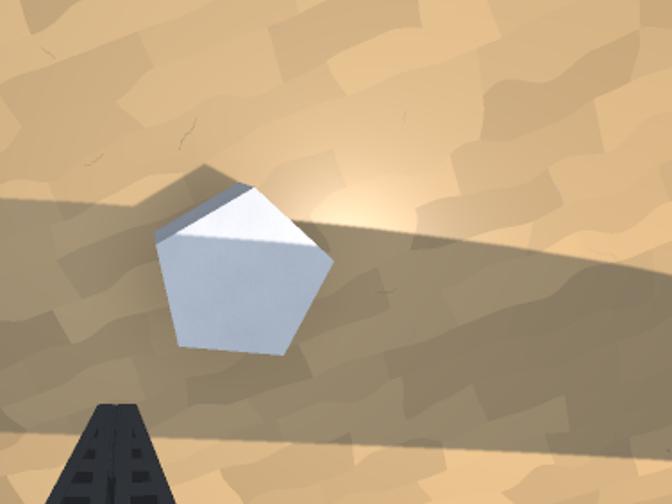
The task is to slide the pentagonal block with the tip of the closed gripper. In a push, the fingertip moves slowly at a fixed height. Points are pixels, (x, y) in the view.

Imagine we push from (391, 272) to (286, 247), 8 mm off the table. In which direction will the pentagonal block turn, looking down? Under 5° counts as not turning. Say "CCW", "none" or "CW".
CCW
